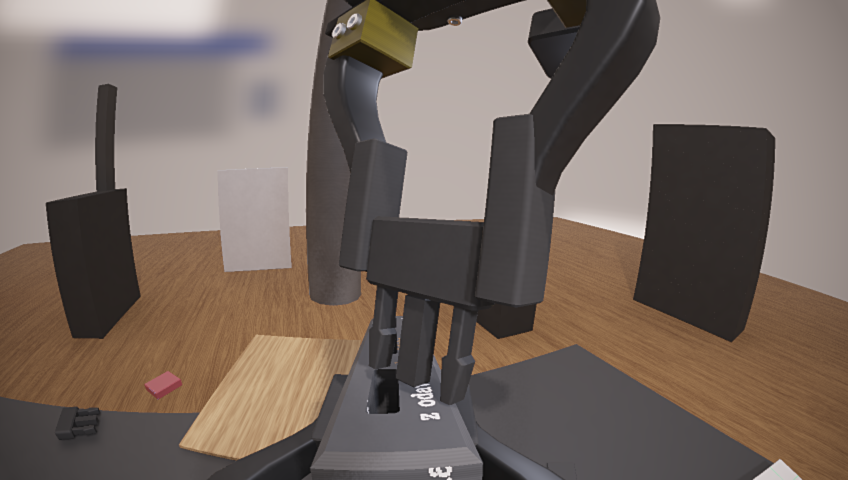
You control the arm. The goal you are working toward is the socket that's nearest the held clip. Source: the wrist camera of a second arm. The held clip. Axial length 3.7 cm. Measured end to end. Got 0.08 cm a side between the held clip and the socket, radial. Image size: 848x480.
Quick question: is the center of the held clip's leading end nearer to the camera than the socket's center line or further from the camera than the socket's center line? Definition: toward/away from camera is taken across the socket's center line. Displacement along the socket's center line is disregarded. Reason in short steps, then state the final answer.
Leading end at (412, 381), socket at (384, 387)
Gap along the axis ≈ 2.2 mm
Pushed straight in, it lands at (412, 390)
Its miss has a component of 3.7 px nearer to the camera
Scale that way ≈ 1.48 px/mm
Offset = 3.7 / 1.48 = 2.5 mm
=> Nearer

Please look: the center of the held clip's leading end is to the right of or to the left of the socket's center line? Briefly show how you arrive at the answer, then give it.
Leading end at (412, 381), socket at (384, 387)
Gap along the axis ≈ 2.2 mm
Pushed straight in, it lands at (412, 390)
Its miss has a component of 28.3 px to the right
Scale that way ≈ 4.27 px/mm
Offset = 28.3 / 4.27 = 6.6 mm
=> Right

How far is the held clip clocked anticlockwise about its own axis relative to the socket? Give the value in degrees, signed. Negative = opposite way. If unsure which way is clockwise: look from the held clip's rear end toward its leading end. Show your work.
Across its leading end, its midline runs from (375, 364) to (457, 402)
Matched to the socket, that would run from (410, 362) to (415, 407)
So it's rolled about 43° anticlockwise
=> 43

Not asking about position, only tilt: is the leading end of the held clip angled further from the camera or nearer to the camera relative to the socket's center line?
Further

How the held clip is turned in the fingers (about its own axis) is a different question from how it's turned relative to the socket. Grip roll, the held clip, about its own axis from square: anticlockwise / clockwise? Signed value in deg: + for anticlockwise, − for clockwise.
0

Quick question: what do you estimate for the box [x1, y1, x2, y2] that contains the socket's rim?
[365, 368, 400, 414]

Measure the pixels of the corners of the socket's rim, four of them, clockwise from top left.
(373, 369), (398, 368), (400, 413), (365, 414)

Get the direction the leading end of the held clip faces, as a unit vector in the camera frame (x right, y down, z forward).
[-0.12, 0.99, -0.01]

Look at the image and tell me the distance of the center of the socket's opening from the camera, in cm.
8.5 cm

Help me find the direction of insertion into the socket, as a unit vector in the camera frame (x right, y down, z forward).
[0.03, 1.00, -0.06]

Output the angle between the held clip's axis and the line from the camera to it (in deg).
67

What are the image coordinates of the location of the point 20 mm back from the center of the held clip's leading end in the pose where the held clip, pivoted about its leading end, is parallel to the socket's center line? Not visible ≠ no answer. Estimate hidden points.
(409, 296)
